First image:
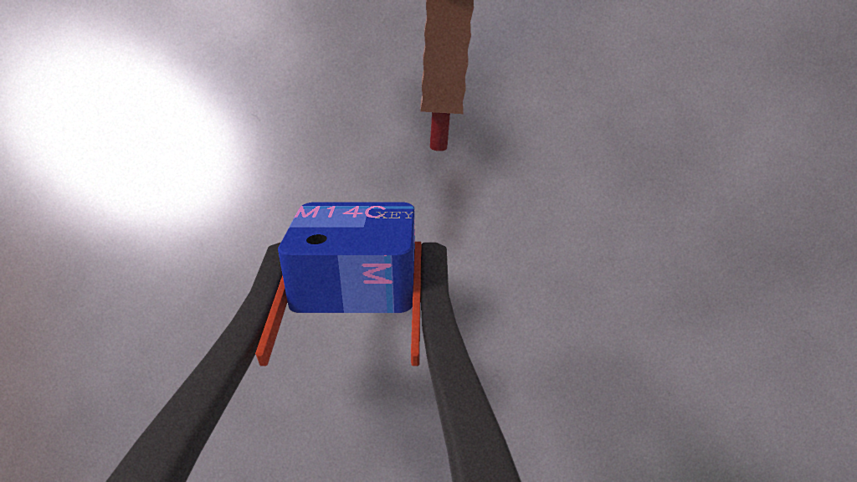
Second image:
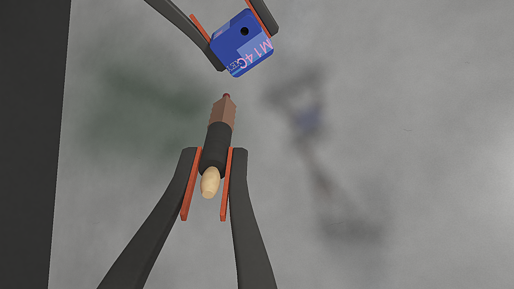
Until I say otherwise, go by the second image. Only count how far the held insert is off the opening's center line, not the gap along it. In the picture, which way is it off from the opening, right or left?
left
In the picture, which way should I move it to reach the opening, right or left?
right
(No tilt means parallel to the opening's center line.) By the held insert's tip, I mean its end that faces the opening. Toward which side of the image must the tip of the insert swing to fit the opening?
Left
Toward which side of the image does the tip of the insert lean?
Right
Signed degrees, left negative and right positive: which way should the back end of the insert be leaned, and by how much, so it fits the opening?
+4°
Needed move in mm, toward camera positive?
32.3 mm
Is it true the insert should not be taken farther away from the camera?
Yes
